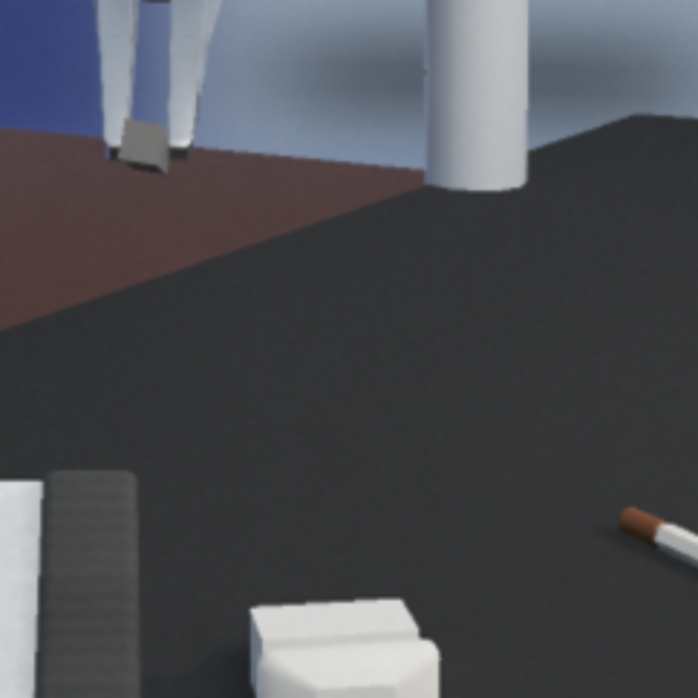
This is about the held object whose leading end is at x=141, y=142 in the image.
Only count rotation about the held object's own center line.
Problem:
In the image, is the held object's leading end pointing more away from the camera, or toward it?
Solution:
toward

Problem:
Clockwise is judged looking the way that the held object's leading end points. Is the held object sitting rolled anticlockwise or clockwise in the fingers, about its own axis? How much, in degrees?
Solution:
anticlockwise, 10°

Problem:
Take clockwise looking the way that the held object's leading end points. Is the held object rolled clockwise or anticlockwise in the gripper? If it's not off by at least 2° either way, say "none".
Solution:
anticlockwise
